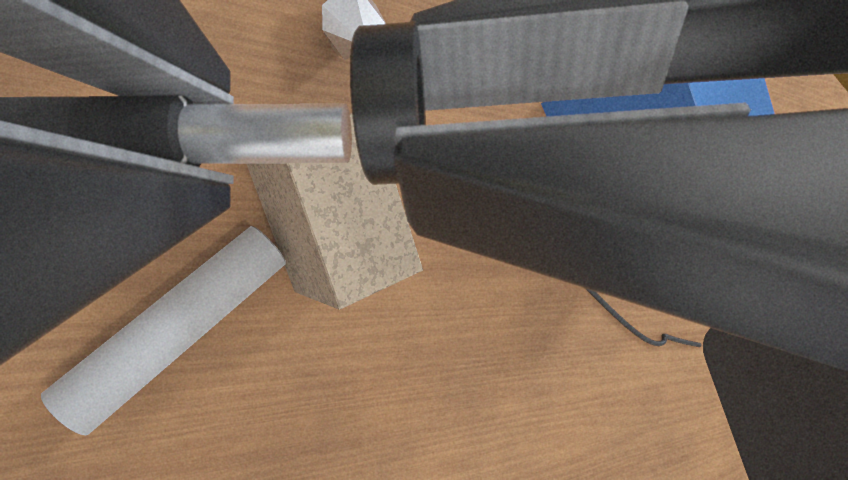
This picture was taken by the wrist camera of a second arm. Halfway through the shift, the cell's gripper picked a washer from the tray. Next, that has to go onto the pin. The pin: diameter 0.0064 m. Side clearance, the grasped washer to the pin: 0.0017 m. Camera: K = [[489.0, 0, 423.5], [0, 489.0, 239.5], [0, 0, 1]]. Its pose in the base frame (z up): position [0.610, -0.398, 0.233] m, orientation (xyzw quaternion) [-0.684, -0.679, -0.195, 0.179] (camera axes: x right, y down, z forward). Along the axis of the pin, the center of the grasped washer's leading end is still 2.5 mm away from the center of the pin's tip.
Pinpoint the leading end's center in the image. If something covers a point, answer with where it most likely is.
[366, 108]

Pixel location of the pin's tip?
[346, 133]

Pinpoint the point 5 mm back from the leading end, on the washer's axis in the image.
[413, 105]

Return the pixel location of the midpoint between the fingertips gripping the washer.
[407, 118]

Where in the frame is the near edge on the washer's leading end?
[350, 106]

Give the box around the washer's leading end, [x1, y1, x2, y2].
[349, 25, 378, 184]

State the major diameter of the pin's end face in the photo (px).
59 px

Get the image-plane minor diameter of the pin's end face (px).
10 px

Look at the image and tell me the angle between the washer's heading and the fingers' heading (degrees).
2°

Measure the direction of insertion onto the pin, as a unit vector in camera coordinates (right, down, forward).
[-1.00, 0.00, 0.03]

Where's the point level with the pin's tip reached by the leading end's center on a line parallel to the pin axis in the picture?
[342, 108]

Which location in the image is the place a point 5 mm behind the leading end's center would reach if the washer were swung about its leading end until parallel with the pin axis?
[414, 108]

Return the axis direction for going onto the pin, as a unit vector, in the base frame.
[0.00, -0.85, -0.53]

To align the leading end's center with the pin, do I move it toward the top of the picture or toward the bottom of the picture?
down

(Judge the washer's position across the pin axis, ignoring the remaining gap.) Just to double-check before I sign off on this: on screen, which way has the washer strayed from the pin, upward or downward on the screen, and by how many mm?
Upward, 2.6 mm

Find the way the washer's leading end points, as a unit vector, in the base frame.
[0.04, -0.82, -0.57]

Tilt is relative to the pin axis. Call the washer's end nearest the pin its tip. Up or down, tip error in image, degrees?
Down 3°

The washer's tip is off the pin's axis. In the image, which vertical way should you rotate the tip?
Up

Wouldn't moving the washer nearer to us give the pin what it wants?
No

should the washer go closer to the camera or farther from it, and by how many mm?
farther from the camera, 2.1 mm

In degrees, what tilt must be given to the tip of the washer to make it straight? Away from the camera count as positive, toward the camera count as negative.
-2°
